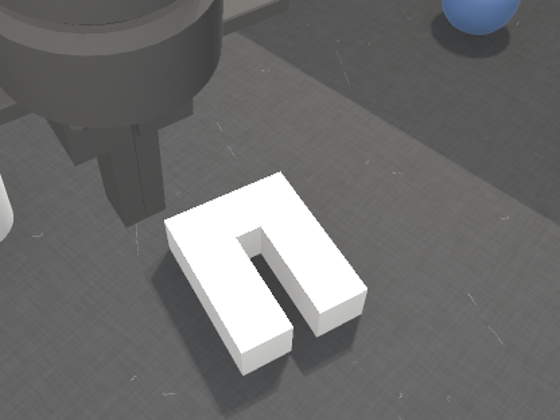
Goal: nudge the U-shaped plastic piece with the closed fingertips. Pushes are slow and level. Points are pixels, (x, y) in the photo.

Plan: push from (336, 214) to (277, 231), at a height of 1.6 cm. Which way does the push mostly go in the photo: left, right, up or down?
left

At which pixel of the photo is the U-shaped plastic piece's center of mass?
(260, 264)

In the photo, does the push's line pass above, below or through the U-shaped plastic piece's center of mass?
Above it

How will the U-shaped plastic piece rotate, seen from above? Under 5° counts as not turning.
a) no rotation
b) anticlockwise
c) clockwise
b
